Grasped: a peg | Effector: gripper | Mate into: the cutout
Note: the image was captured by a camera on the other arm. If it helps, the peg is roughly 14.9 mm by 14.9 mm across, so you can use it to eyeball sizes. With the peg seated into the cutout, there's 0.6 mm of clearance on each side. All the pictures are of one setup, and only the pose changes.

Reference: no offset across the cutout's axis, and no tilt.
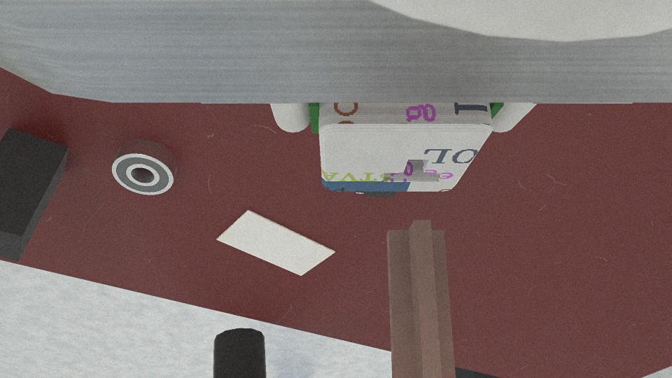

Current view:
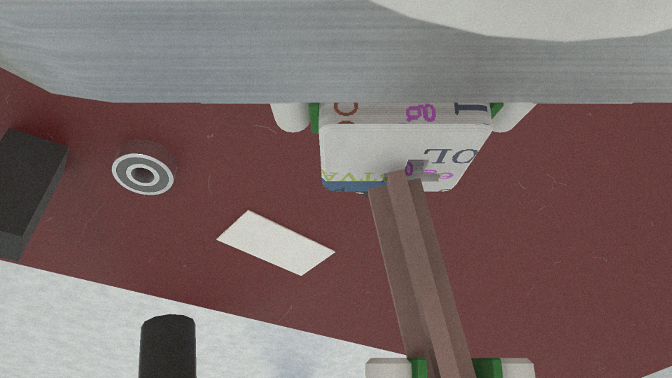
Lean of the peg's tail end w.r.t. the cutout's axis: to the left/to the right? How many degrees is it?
Right, 11.2 degrees
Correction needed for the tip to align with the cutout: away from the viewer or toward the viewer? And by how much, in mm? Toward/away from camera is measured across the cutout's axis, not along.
Away, 1 mm
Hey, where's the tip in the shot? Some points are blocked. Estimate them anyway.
(394, 180)
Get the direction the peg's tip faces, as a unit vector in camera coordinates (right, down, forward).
[-0.19, -0.92, 0.34]
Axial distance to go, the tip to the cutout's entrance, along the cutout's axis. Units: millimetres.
3 mm

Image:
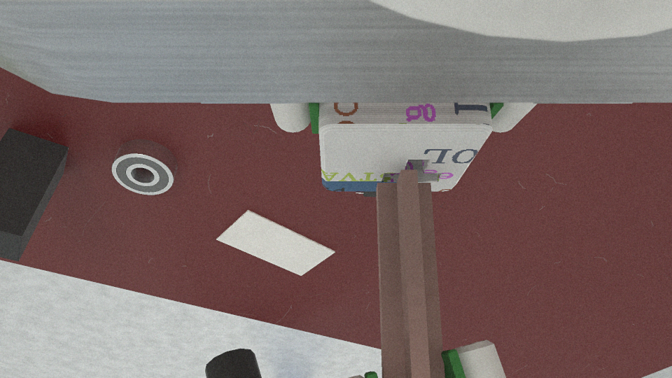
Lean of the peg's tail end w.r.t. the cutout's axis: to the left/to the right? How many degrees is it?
0.0 degrees
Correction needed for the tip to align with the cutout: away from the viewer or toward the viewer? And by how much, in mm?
0 mm
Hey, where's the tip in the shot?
(405, 179)
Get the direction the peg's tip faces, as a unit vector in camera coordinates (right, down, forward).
[0.00, -0.94, 0.34]
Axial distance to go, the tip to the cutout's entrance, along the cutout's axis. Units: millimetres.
2 mm

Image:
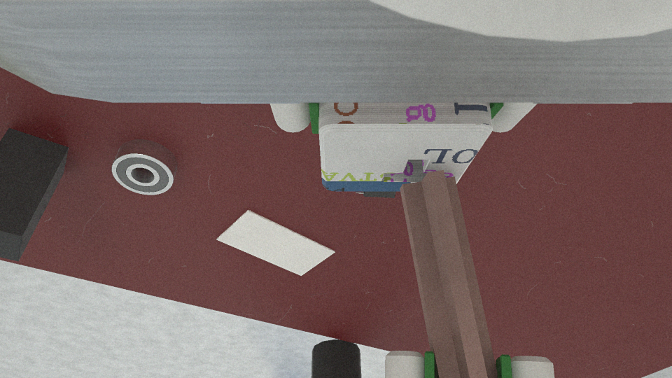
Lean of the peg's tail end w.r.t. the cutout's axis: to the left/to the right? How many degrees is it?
Right, 7.2 degrees
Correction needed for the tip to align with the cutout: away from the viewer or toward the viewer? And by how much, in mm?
Toward, 1 mm
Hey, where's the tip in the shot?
(430, 178)
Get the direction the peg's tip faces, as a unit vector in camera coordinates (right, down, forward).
[-0.15, -0.96, 0.23]
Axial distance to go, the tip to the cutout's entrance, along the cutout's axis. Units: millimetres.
2 mm

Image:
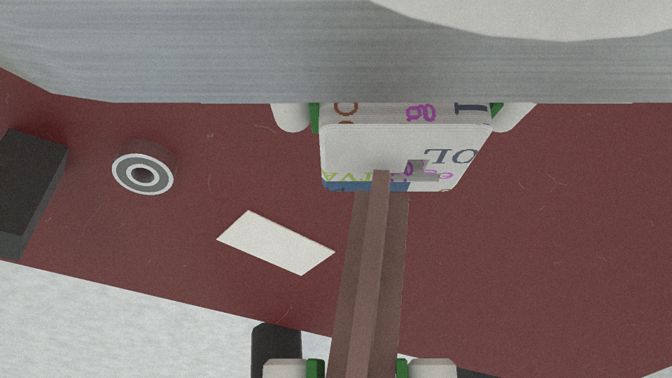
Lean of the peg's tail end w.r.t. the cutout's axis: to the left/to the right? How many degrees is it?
Left, 6.4 degrees
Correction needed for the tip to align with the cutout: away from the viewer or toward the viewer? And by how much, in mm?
Away, 1 mm
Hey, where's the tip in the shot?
(382, 187)
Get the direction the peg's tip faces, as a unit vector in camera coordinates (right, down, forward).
[0.15, -0.79, 0.60]
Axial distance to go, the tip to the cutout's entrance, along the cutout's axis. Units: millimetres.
5 mm

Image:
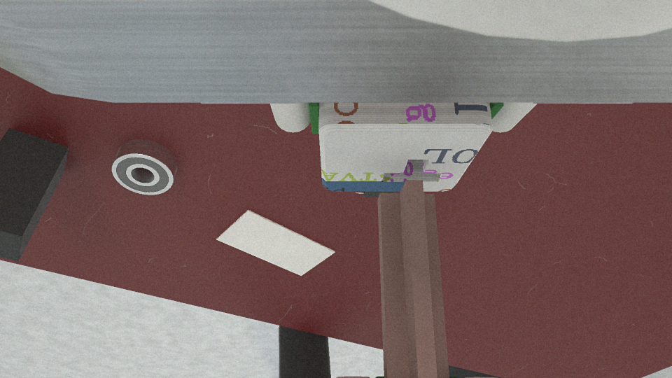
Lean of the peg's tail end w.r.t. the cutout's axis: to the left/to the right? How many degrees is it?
Right, 0.3 degrees
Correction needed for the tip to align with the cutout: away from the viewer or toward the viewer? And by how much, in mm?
Away, 2 mm
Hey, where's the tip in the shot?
(408, 190)
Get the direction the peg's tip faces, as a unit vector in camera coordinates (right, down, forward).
[0.00, -0.93, 0.37]
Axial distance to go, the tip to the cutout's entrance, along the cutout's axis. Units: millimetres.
6 mm

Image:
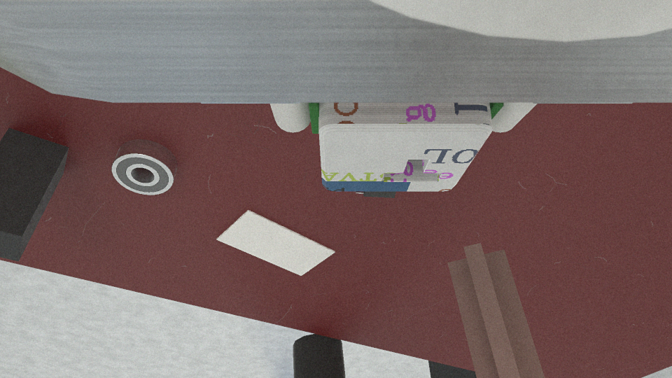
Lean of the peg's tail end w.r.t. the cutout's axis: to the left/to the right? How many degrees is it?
Right, 9.1 degrees
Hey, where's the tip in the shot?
(474, 253)
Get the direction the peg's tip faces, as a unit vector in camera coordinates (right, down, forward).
[-0.13, -0.87, 0.47]
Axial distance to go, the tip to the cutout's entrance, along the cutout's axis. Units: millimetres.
23 mm
